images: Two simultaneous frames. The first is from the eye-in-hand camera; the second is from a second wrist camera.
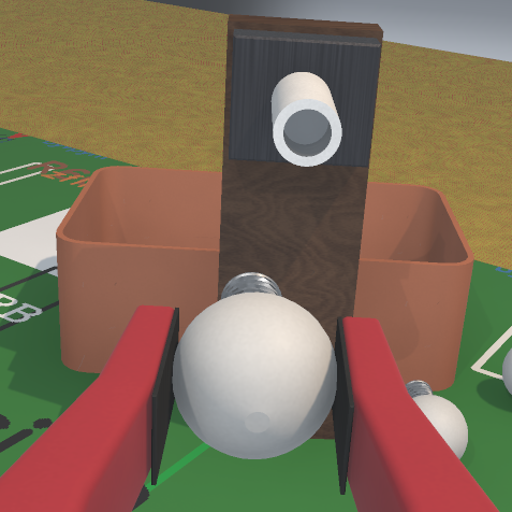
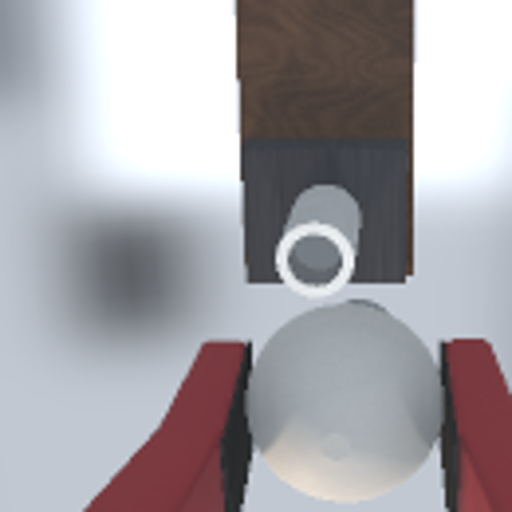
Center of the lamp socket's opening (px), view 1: [307, 133]
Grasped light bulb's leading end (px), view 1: [251, 298]
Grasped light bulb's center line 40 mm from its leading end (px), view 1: [257, 417]
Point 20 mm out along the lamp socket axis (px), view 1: [311, 154]
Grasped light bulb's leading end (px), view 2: [359, 332]
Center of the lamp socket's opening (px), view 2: [315, 260]
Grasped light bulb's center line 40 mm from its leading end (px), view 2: [337, 442]
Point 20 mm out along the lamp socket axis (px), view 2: [307, 290]
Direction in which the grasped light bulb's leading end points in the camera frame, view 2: [0.04, -0.34, 0.94]
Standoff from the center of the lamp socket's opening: 75 mm
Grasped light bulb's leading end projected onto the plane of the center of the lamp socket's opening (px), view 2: [373, 205]
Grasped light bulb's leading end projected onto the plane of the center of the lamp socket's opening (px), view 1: [253, 178]

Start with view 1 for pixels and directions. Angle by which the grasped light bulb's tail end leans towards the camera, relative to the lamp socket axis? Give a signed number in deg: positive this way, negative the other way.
-2.0

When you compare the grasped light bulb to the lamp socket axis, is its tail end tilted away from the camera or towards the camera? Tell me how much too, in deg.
Away, 2.0 deg

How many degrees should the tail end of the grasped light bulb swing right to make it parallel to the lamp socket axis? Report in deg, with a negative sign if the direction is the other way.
-1.4

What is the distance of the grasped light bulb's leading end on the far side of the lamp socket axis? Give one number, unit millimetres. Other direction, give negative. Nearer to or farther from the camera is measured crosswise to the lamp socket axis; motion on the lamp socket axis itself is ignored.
11

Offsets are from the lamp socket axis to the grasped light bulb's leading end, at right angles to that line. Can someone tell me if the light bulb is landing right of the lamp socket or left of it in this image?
It's landing left of it.

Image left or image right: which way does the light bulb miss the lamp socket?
Image left
